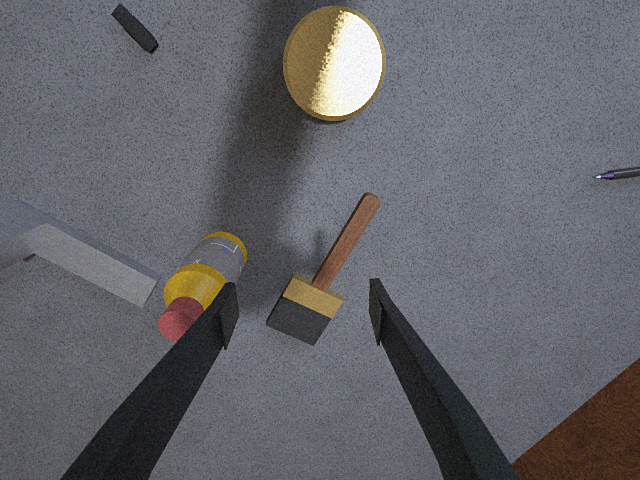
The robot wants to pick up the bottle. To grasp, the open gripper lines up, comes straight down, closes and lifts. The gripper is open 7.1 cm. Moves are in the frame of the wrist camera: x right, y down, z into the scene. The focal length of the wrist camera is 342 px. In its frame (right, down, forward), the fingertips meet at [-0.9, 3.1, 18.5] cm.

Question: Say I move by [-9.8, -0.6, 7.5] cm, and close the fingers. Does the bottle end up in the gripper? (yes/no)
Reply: no
